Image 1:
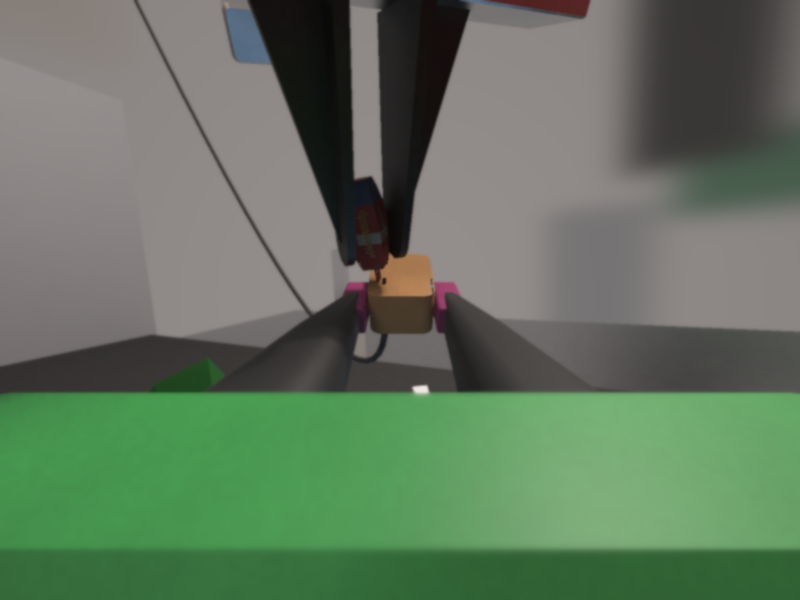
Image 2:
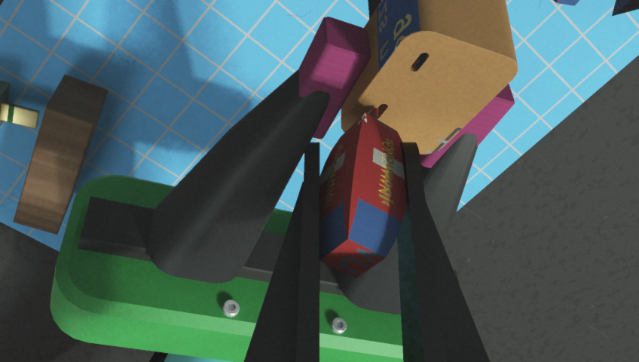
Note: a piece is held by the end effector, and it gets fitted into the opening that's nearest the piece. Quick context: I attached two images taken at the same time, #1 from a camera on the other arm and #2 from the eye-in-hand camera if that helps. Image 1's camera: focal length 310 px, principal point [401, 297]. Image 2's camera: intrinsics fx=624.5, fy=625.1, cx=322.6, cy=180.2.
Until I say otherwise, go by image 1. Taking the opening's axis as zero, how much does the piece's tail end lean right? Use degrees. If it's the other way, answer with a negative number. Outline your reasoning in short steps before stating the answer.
Tip at [379, 279]
30 mm back along its center line: [362, 201]
If it were straight, that would be at [375, 202]
The difference has a component of 13.9 px left
At about 2.91 px/mm, that's 13.9 / 2.91 = 4.8 mm
Its tail end leans asin(4.8 / 30) = 9° that way, so its tip points right
=> -9
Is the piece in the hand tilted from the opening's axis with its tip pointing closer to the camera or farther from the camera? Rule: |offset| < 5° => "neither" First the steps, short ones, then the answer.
Tip at [379, 279]
30 mm back along its center line: [362, 201]
If it were straight, that would be at [375, 202]
The difference has a component of 2.9 px farther from the camera
At about 0.83 px/mm, that's 2.9 / 0.83 = 3.5 mm
Its tail end leans asin(3.5 / 30) = 7° that way, so its tip points closer to the camera
=> closer
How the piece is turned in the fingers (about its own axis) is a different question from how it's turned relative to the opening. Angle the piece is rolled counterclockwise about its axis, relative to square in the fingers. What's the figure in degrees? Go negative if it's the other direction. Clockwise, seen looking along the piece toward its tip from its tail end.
-33
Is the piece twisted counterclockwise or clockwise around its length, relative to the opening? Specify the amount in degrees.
clockwise, 9°
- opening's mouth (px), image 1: [384, 281]
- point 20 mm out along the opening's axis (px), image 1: [382, 232]
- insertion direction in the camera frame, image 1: [0.00, 0.84, 0.54]
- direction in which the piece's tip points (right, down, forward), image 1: [0.17, 0.88, 0.44]
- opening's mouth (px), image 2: [379, 111]
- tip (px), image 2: [370, 114]
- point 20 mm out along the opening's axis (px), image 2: [381, 191]
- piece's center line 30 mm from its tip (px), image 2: [356, 225]
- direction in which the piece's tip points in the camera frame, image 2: [0.14, -0.75, 0.65]
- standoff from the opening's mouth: 0.9 mm
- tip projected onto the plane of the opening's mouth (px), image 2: [370, 111]
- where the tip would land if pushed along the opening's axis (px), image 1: [379, 281]
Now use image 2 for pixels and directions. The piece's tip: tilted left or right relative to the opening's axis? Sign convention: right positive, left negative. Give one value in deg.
6
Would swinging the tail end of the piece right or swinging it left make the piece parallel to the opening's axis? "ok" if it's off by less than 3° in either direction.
right
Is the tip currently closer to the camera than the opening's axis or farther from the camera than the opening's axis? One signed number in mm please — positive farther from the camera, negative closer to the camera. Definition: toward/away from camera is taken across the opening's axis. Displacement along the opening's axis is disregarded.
-0.3
